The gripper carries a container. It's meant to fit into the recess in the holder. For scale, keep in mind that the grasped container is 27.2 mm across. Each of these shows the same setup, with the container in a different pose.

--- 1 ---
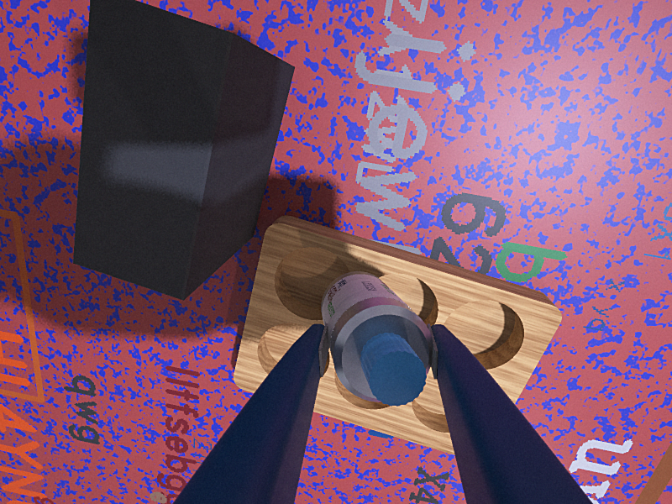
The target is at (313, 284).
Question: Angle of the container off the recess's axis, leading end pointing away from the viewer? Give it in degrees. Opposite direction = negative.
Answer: +14
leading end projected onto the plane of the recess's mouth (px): (357, 295)
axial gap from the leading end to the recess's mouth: 8.3 mm

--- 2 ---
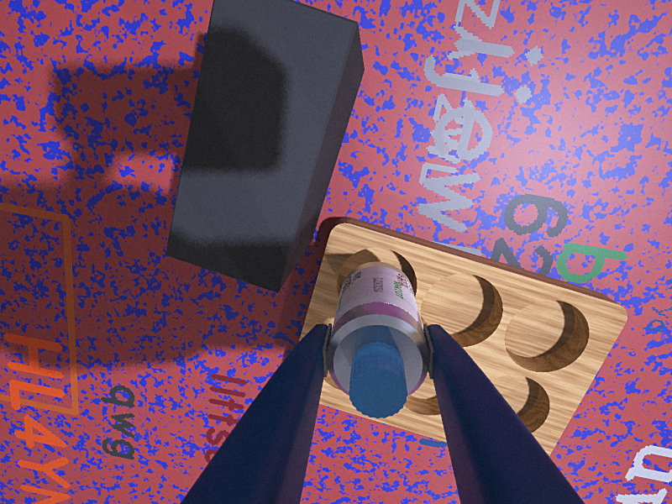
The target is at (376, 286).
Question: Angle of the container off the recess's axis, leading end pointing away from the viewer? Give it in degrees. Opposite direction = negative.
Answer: 0
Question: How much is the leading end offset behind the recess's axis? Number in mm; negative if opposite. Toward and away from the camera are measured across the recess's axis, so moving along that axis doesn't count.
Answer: 0.0
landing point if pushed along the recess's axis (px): (376, 286)
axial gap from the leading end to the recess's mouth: 8.6 mm

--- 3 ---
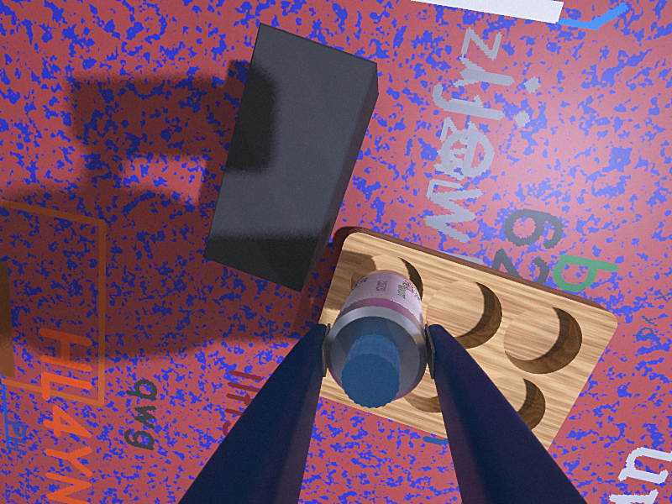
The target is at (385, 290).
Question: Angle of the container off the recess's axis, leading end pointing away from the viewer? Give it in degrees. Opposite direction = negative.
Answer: +5
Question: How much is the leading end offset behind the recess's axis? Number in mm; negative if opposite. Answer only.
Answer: -2.9
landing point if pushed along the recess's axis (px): (384, 284)
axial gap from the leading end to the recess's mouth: 22.0 mm

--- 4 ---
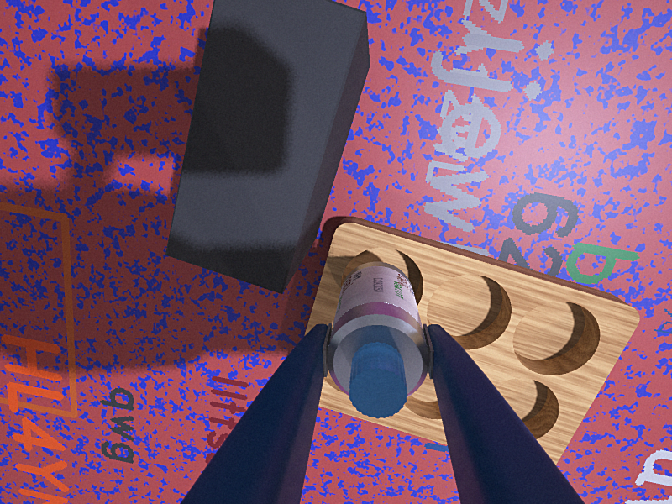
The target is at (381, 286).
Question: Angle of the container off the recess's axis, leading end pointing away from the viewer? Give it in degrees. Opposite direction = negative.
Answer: 0
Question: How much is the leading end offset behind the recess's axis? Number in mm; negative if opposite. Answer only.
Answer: +0.9
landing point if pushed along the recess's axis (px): (376, 289)
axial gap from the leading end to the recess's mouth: 5.2 mm

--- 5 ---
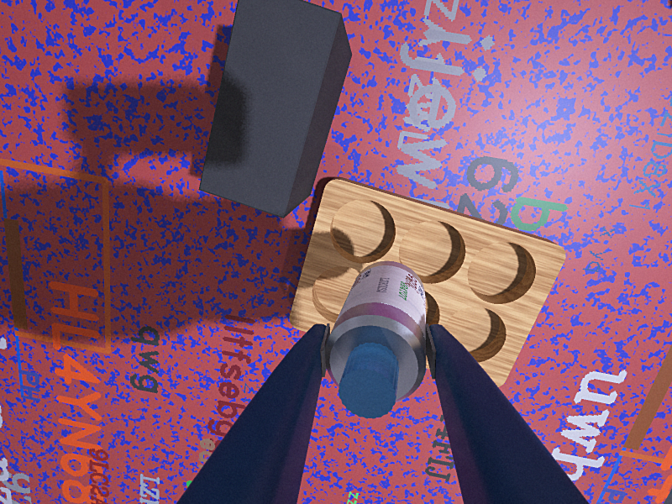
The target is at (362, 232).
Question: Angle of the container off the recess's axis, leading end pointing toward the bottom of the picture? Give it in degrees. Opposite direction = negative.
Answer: -1
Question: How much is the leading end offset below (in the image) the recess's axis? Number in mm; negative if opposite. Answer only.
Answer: +12.3
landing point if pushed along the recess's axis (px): (385, 256)
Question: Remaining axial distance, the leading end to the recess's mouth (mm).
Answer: Can't tell exactly when looking along the axis: about 44 to 64 mm. A side view would help.

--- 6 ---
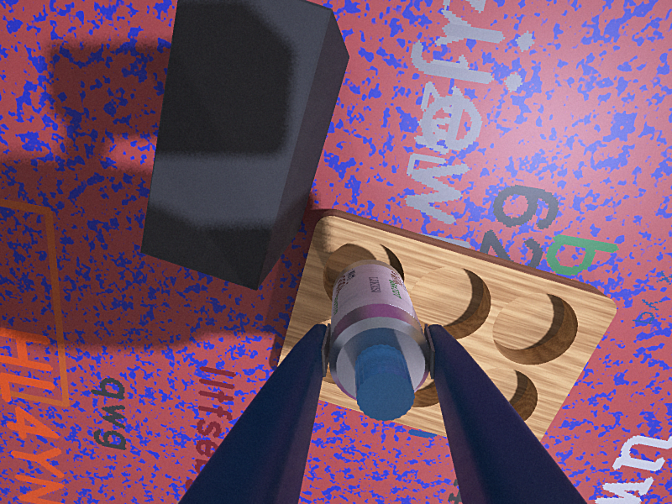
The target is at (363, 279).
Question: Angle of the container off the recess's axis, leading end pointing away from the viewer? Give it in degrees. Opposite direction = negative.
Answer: 0
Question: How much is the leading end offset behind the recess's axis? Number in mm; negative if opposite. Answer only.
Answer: +1.9
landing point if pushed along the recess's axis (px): (368, 284)
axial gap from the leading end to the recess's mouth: 7.1 mm
